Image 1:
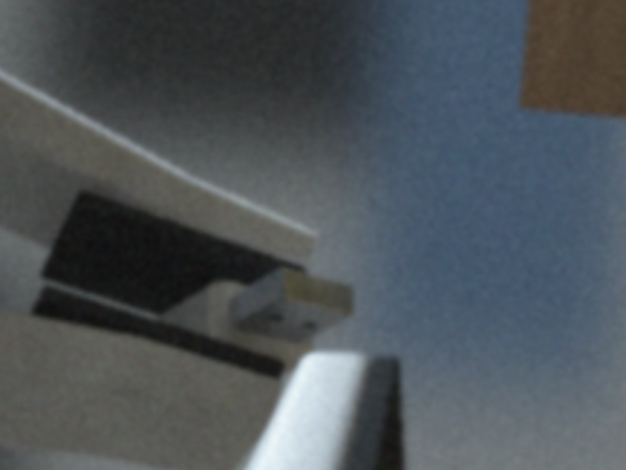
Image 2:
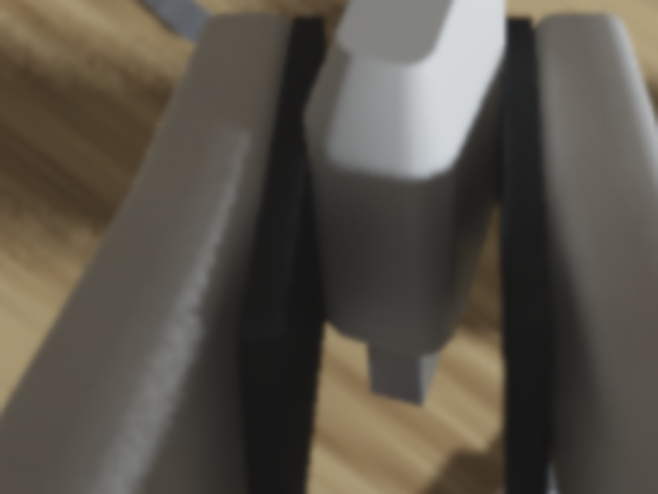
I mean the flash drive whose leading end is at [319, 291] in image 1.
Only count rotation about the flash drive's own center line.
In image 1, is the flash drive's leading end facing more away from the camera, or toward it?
Toward
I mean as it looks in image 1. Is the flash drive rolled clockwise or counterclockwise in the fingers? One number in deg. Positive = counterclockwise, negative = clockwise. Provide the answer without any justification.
+16
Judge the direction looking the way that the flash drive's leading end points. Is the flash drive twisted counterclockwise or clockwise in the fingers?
Clockwise
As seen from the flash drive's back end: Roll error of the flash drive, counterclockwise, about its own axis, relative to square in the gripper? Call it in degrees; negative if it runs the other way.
-16
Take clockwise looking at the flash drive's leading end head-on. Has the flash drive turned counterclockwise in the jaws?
Yes
